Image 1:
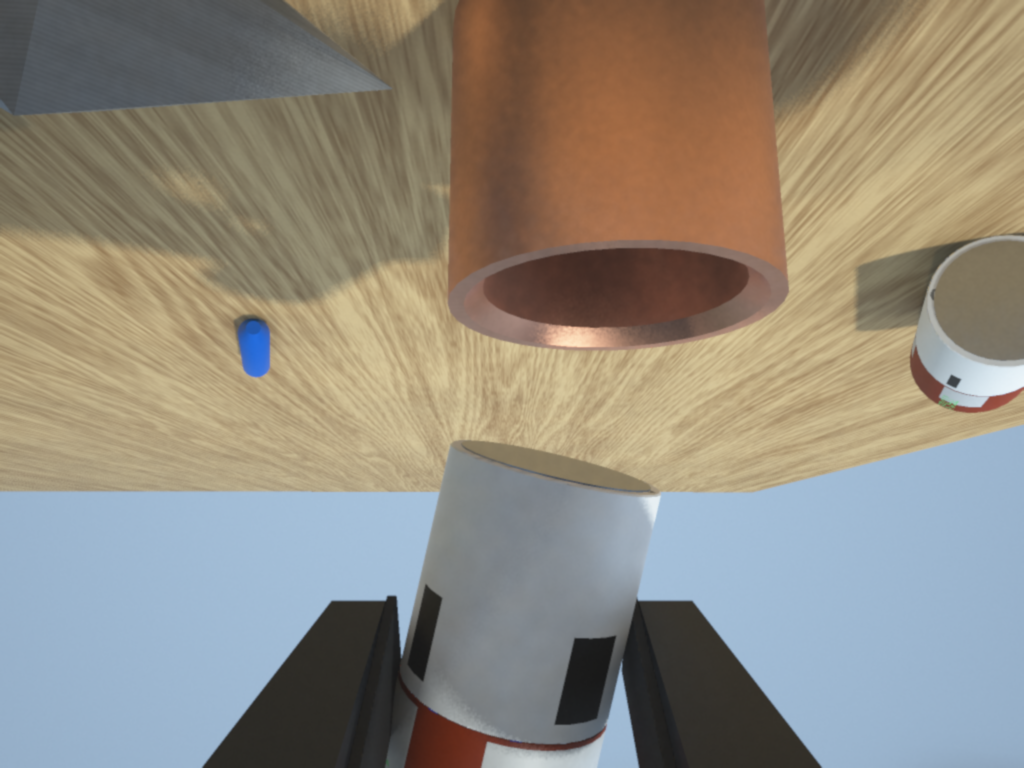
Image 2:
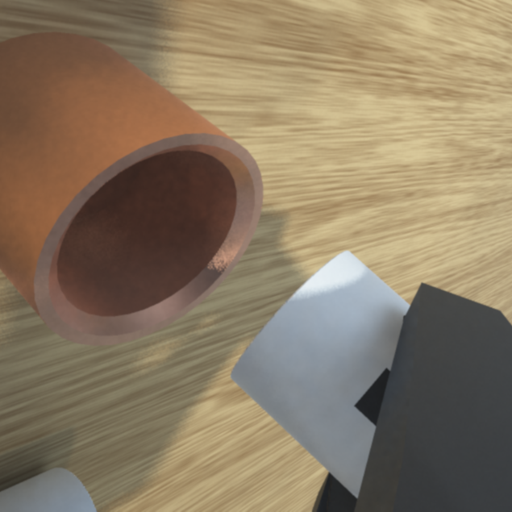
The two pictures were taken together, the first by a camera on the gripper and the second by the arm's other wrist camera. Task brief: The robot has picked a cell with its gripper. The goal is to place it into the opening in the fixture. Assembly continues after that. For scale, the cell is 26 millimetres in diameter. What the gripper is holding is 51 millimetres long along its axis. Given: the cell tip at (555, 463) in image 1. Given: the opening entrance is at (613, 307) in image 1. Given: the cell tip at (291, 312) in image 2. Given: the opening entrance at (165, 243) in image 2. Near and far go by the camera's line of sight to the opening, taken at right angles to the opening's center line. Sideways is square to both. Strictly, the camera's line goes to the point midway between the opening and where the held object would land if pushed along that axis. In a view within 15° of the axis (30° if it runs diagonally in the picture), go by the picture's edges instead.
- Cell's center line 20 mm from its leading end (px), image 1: (519, 623)
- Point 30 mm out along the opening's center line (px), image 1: (622, 595)
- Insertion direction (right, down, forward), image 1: [0.00, -0.98, 0.22]
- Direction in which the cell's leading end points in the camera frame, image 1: [0.22, -0.97, -0.02]
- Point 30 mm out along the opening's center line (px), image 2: (307, 375)
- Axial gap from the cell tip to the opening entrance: 15.3 mm
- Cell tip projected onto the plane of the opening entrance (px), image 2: (229, 257)
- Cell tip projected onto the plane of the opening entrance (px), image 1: (554, 342)
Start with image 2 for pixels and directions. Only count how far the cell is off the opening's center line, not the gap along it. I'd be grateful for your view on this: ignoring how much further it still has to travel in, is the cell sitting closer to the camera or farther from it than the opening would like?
farther
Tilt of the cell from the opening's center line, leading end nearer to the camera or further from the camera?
Nearer
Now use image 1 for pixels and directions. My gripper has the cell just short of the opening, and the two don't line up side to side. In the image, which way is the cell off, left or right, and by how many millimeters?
Left, 7.0 mm
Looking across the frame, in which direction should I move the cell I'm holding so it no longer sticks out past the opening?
To the right.
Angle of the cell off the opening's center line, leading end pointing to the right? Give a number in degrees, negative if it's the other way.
14
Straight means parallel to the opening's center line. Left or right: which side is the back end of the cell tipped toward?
Left
